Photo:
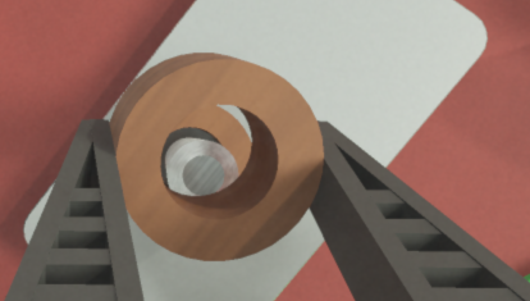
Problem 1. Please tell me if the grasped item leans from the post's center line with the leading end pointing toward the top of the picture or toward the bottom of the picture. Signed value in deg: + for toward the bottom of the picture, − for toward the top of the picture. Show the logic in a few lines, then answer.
Leading end at [198, 144]
10 mm back along its center line: [218, 162]
If it were straight, that would be at [202, 146]
The difference has a component of 15.9 px toward the bottom of the picture
At about 9.2 px/mm, that's 15.9 / 9.2 = 1.7 mm
Its back end leans asin(1.7 / 10) = 10° that way, so its leading end points toward the top of the picture
Answer: -10

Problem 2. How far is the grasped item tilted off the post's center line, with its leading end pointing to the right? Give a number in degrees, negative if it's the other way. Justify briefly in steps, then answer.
Leading end at [198, 144]
10 mm back along its center line: [218, 162]
If it were straight, that would be at [202, 146]
The difference has a component of 15.9 px to the right
At about 9.48 px/mm, that's 15.9 / 9.48 = 1.7 mm
Its back end leans asin(1.7 / 10) = 10° that way, so its leading end points to the left
Answer: -10

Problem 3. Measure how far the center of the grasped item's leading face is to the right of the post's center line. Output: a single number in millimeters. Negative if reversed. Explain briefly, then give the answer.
Leading end at [198, 144], post at [203, 175]
Gap along the axis ≈ 2.7 mm
Pushed straight on, it lands at [197, 144]
Its miss has a component of 5.9 px to the left
Scale that way ≈ 8.28 px/mm
Offset = 5.9 / 8.28 = 0.7 mm
Answer: -0.7

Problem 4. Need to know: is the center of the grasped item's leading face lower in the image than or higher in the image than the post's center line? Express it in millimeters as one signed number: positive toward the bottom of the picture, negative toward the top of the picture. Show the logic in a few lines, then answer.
Leading end at [198, 144], post at [203, 175]
Gap along the axis ≈ 2.7 mm
Pushed straight on, it lands at [197, 144]
Its miss has a component of 31.1 px toward the top of the picture
Scale that way ≈ 8.06 px/mm
Offset = 31.1 / 8.06 = 3.9 mm
Answer: -3.9

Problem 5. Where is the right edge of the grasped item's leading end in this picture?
[291, 142]

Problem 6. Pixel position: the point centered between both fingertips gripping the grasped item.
[200, 144]

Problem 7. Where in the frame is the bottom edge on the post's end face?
[203, 196]

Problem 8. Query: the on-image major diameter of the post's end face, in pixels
42 px

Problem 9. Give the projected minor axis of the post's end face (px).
40 px
